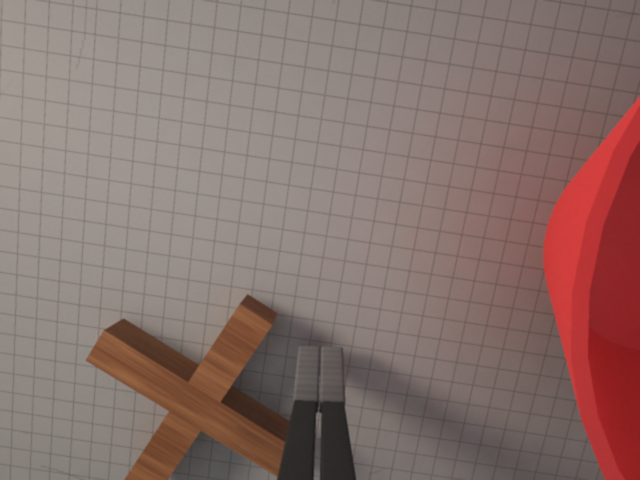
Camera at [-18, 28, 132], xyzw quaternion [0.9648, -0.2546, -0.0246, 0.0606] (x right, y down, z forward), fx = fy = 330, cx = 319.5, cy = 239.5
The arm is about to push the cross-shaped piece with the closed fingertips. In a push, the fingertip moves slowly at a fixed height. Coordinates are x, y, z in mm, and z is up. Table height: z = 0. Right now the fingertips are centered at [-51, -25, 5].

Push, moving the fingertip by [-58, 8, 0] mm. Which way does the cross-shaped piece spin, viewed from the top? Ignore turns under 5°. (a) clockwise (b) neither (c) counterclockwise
b
